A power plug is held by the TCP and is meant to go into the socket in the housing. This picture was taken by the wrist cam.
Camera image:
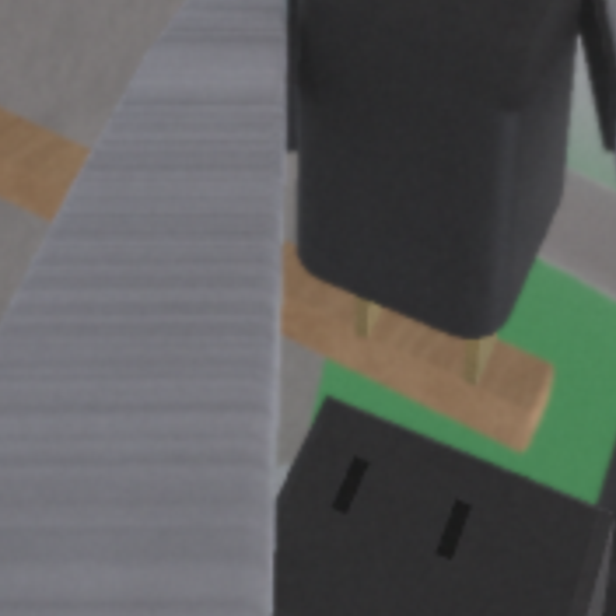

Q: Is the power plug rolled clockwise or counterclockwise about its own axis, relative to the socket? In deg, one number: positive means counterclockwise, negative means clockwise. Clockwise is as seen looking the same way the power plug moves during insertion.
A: -2
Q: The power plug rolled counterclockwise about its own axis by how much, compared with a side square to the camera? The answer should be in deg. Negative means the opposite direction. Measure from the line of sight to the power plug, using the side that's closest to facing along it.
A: -20
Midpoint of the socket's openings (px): (401, 506)
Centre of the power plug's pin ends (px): (425, 338)
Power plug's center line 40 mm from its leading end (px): (441, 49)
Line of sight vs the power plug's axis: 39 deg
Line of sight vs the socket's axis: 35 deg
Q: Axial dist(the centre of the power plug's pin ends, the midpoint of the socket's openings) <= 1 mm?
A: No
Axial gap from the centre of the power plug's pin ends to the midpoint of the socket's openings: 25 mm
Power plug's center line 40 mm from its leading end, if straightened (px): (441, 49)
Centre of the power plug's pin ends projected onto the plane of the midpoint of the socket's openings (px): (417, 496)
